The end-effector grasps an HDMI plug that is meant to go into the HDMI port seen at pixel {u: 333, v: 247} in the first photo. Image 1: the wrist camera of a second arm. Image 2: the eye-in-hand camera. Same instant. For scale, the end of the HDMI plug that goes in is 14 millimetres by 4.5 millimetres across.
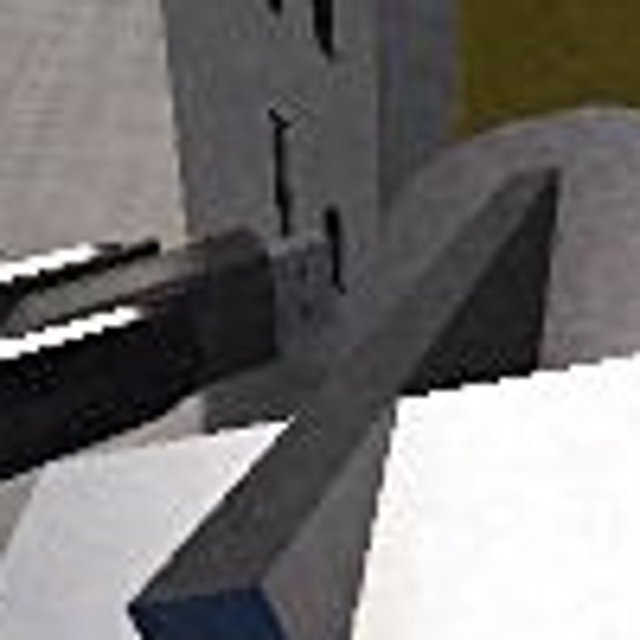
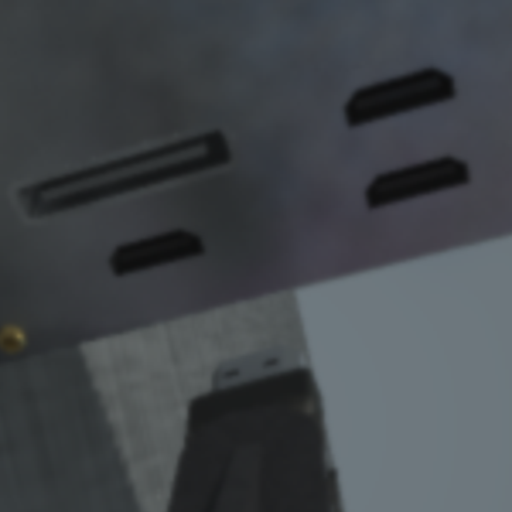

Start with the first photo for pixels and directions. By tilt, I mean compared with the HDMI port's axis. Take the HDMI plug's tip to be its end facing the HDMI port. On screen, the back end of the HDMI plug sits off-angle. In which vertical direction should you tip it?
Down
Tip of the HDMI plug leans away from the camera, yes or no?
No
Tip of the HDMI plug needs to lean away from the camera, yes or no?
Yes
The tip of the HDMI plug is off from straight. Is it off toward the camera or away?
toward
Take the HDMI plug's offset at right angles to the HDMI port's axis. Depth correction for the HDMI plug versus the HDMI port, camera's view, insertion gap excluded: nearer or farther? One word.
farther
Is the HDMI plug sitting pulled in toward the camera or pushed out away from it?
Pulled in toward the camera, 19.6 mm.
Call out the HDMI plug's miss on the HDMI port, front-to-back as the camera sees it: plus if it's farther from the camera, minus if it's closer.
-19.6 mm
